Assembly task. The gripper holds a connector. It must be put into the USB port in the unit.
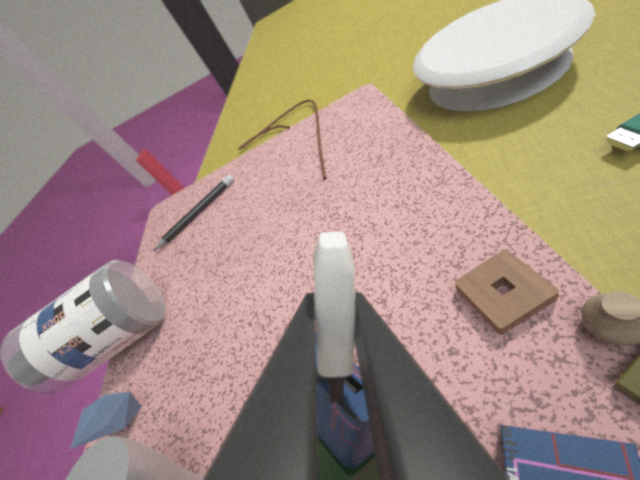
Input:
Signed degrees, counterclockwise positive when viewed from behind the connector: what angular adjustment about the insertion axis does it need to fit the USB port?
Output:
+38
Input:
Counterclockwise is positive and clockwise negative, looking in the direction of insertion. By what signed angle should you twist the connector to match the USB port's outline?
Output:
+38°
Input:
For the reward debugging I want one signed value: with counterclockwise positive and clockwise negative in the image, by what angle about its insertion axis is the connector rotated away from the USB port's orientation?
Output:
-38°
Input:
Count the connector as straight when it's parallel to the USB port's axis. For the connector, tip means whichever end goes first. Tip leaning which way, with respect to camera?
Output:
Away from the camera.
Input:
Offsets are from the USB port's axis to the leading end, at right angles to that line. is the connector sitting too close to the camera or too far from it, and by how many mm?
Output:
too close to the camera, 5 mm
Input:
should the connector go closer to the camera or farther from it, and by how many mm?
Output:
farther from the camera, 5 mm
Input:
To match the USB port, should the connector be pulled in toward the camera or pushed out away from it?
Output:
Pushed out
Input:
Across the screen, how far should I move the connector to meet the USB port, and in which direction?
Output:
4 mm to the right
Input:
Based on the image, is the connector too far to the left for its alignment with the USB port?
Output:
Yes
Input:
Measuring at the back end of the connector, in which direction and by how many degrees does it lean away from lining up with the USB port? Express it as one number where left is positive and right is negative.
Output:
+7°
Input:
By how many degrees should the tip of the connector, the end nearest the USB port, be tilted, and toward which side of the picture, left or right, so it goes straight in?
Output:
7° to the left
